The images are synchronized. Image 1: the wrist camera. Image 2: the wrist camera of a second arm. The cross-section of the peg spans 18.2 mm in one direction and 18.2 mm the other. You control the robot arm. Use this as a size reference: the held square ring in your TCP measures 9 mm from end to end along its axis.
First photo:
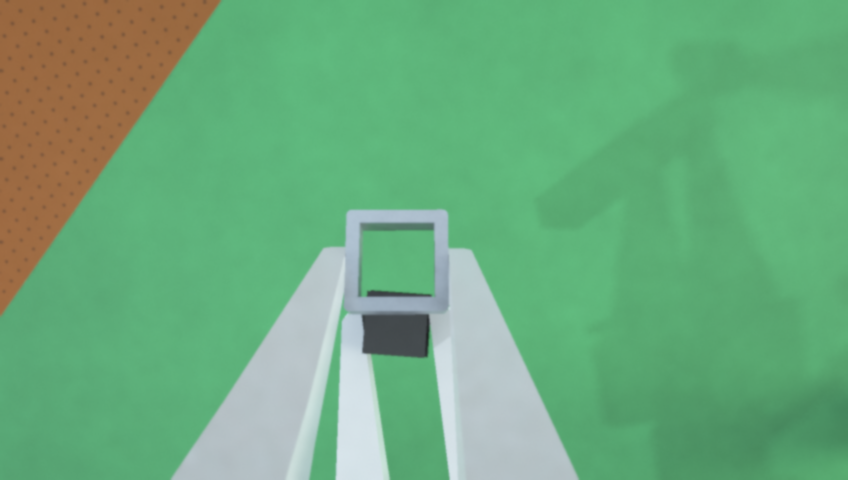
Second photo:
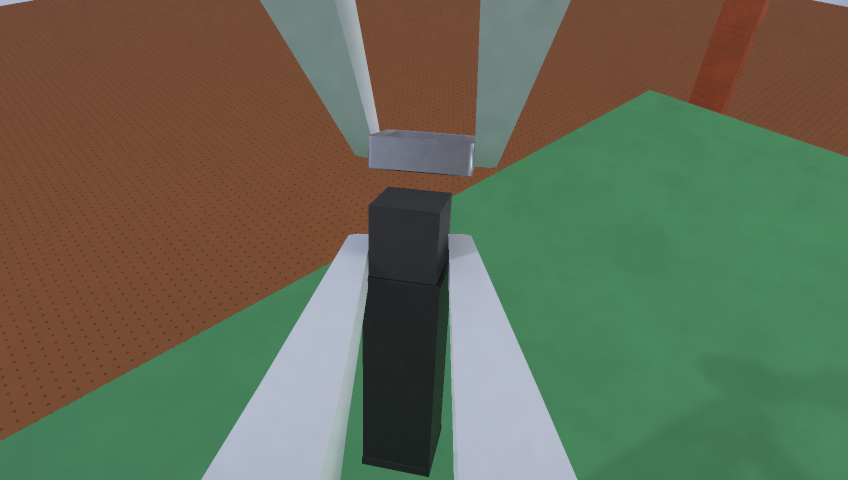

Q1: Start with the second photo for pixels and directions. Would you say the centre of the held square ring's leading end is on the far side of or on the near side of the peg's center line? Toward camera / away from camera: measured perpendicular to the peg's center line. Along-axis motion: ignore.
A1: far side

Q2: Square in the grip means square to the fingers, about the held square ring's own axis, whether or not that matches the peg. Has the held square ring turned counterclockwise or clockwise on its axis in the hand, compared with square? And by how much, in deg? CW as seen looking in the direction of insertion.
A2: counterclockwise, 1°

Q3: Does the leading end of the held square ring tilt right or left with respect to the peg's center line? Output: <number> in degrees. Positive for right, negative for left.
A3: -1

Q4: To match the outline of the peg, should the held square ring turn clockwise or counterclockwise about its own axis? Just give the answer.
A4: clockwise

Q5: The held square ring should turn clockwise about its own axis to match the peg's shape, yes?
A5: yes

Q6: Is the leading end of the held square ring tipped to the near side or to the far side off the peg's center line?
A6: near side

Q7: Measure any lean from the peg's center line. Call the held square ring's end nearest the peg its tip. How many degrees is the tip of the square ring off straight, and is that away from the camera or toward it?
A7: 6°, toward the camera

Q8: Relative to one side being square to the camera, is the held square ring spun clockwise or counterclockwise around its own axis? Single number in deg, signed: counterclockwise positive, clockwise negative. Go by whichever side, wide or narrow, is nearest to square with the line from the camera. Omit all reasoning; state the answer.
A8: -7

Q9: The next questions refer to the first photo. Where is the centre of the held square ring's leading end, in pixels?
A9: [398, 265]

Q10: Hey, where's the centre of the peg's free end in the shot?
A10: [395, 324]

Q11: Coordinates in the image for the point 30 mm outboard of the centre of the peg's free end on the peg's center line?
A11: [388, 325]

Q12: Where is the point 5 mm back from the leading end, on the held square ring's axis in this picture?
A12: [397, 261]

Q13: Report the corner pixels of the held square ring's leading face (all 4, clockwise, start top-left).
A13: [350, 218], [446, 218], [447, 314], [347, 314]

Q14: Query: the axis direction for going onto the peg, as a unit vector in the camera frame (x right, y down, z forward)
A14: [0.01, 0.14, 0.99]

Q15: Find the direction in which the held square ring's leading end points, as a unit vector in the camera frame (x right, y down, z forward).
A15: [0.00, 0.24, 0.97]

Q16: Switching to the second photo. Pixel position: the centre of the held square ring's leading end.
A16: [425, 166]

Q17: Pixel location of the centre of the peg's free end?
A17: [412, 198]

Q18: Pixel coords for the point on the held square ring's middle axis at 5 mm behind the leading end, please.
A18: [426, 148]

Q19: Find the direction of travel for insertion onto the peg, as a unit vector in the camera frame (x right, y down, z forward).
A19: [-0.04, 0.93, 0.37]

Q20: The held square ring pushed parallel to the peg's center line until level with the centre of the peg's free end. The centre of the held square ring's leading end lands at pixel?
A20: [424, 182]

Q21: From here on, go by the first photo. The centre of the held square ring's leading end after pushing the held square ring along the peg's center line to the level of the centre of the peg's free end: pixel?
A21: [398, 267]
